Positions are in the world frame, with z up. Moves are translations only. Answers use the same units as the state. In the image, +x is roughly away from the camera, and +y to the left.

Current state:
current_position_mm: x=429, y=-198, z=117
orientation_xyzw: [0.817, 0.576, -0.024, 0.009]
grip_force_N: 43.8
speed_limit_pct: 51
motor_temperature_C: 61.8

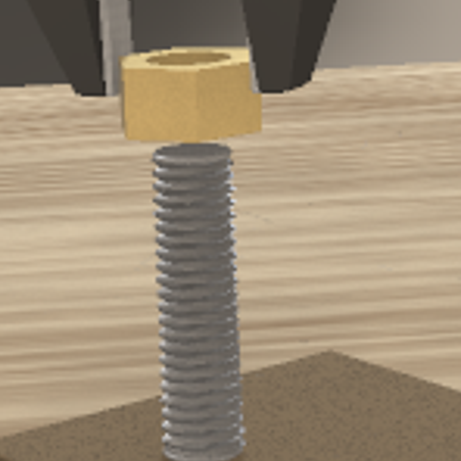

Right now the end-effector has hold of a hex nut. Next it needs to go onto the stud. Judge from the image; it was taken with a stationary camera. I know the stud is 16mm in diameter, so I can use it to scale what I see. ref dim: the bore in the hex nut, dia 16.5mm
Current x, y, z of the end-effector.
x=429, y=-198, z=117

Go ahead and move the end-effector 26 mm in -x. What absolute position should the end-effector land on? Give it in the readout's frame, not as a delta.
x=403, y=-198, z=117
